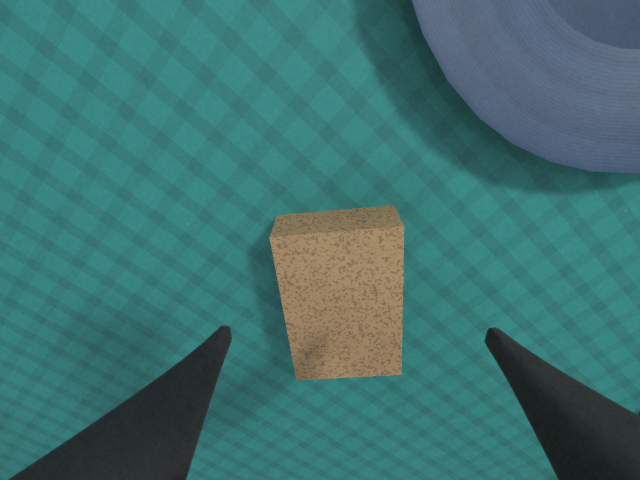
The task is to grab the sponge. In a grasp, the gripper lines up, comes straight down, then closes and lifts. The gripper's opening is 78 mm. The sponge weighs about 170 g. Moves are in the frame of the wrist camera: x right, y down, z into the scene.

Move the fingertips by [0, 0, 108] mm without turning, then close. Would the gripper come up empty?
No.

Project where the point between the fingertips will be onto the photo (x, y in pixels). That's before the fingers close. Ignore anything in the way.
[338, 285]

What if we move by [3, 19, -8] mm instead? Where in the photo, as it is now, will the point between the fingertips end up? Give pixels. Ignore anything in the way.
[373, 410]

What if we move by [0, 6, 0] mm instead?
[357, 352]

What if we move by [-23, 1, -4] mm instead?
[281, 340]
